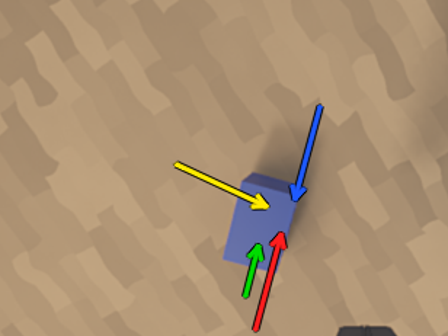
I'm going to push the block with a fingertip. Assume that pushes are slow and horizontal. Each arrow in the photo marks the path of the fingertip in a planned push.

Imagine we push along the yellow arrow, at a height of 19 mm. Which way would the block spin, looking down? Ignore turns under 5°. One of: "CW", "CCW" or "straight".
CW
